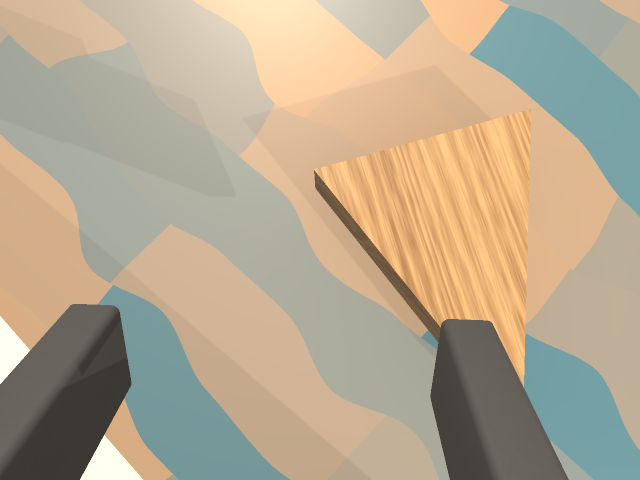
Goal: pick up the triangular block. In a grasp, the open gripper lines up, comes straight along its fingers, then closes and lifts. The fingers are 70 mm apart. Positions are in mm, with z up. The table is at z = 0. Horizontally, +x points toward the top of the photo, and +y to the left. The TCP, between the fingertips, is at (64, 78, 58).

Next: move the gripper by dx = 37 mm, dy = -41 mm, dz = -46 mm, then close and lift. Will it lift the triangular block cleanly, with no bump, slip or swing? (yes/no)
yes
